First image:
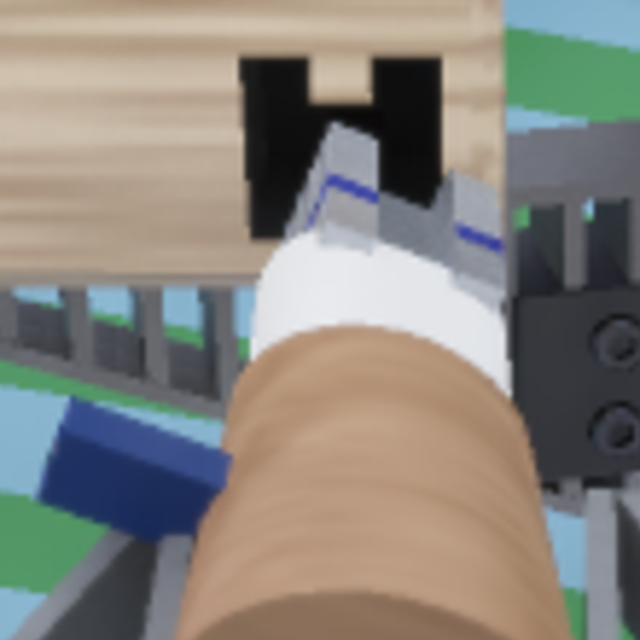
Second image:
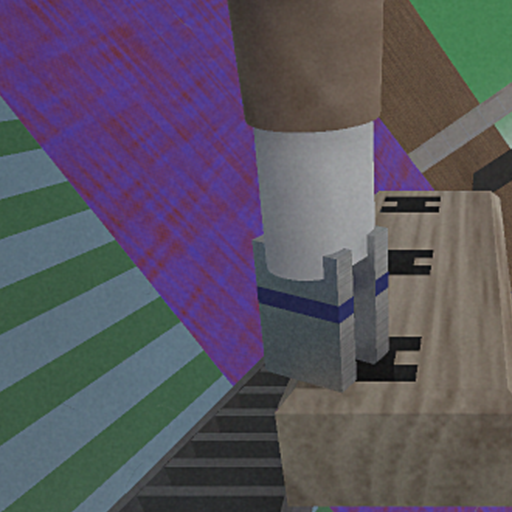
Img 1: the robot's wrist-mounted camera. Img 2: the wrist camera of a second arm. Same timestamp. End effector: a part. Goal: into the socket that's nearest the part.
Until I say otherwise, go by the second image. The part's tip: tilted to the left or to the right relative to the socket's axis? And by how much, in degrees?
left, 2.1°
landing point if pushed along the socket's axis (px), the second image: [329, 366]
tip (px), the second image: [329, 362]
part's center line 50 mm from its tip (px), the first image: [381, 564]
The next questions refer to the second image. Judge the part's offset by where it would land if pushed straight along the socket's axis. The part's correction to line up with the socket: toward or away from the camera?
Away
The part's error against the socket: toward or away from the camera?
Toward
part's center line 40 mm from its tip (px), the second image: [312, 63]
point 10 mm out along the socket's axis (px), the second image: [366, 294]
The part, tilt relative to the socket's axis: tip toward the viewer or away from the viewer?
away
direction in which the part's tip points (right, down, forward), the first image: [-0.07, -0.51, 0.86]
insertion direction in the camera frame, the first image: [-0.02, -0.55, 0.84]
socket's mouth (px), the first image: [343, 150]
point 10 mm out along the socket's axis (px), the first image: [335, 208]
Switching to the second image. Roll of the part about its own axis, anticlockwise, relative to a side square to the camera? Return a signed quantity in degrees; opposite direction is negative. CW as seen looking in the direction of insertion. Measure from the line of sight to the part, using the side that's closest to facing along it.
-34.9
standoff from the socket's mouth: 0.6 mm
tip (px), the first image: [381, 229]
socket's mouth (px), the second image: [371, 358]
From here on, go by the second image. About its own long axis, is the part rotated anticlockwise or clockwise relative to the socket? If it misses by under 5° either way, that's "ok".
clockwise
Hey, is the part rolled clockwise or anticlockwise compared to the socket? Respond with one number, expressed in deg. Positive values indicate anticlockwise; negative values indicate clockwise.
-23.7
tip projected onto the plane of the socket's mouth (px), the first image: [381, 226]
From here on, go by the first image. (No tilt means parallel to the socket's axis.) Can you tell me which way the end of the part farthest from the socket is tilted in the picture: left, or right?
Right
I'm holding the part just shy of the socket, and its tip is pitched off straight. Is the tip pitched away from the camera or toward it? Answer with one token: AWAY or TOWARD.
AWAY
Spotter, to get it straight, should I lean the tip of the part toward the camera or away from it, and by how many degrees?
Toward the camera, 2.9°
